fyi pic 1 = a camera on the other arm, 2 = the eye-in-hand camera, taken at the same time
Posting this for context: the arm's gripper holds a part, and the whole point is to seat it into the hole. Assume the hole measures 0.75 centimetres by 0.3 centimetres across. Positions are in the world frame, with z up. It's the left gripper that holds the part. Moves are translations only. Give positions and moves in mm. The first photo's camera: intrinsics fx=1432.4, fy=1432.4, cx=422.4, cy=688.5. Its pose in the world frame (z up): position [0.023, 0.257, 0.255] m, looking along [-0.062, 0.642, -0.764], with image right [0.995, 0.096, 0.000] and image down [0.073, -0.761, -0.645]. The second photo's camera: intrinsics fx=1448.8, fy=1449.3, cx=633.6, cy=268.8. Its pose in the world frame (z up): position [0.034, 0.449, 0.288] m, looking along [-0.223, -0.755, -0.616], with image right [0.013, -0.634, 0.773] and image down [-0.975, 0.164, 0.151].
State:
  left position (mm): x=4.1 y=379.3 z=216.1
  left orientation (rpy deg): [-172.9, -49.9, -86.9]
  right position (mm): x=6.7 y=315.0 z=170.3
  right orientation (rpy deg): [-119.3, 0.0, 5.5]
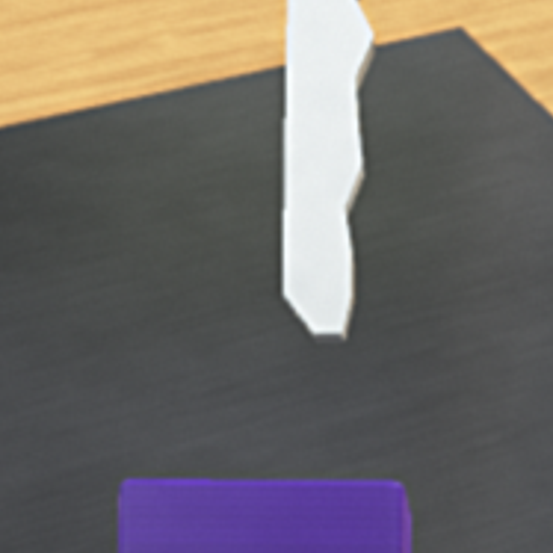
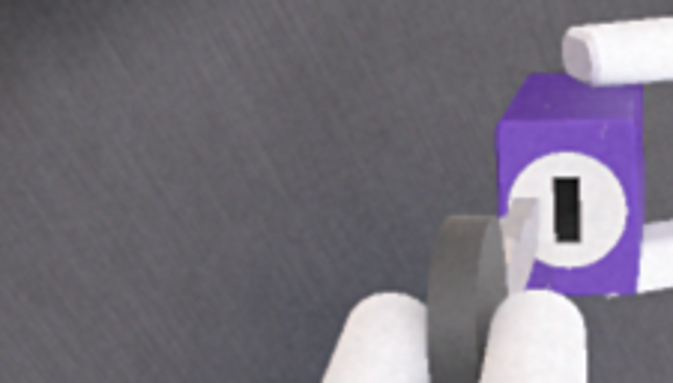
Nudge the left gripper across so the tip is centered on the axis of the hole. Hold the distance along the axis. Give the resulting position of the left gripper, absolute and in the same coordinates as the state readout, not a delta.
x=0.6 y=377.3 z=218.3

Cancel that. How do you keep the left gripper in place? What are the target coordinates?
x=4.1 y=379.3 z=216.1

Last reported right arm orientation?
[-119.3, 0.0, 5.5]
